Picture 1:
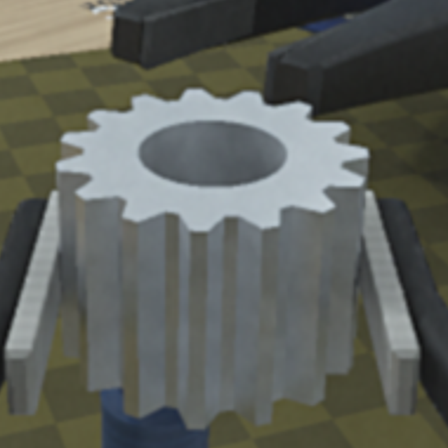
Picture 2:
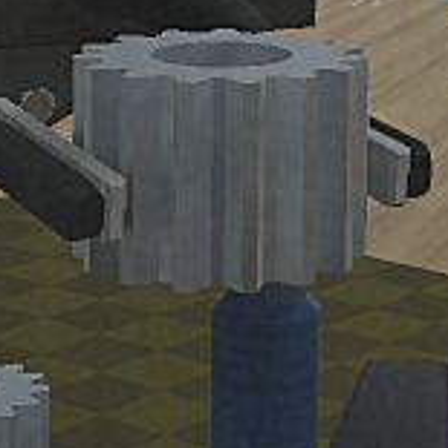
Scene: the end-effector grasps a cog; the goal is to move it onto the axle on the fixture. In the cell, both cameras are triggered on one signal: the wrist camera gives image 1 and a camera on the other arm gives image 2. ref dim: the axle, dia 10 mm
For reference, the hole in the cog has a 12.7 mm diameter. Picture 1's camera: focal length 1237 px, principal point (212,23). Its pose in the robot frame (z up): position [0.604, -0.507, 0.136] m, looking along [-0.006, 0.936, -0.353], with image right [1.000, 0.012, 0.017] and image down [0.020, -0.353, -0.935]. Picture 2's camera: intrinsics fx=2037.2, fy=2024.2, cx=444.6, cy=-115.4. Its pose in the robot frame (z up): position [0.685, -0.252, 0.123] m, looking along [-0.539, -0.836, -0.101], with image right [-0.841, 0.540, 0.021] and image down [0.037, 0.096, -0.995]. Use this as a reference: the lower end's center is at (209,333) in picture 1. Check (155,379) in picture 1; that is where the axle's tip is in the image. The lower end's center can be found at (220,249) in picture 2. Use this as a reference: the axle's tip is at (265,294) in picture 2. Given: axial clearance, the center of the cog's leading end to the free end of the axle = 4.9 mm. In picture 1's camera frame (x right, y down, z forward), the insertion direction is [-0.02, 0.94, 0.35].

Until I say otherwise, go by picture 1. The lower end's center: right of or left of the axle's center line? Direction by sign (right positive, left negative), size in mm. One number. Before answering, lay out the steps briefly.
Lower end at (209,333), axle at (155,379)
Gap along the axis ≈ 4.9 mm
Pushed straight on, it lands at (208,378)
Its miss has a component of 52.9 px right
Scale that way ≈ 11.02 px/mm
Offset = 52.9 / 11.02 = 4.8 mm
Answer: 4.8
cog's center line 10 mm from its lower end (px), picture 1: (211,235)
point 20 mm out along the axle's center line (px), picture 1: (155,182)
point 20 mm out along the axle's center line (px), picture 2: (268,80)
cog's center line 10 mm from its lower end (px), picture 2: (221,141)
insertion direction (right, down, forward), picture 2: [-0.02, 0.99, 0.10]
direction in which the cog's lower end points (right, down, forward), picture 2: [-0.02, 0.99, 0.10]
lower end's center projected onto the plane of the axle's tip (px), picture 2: (219,302)
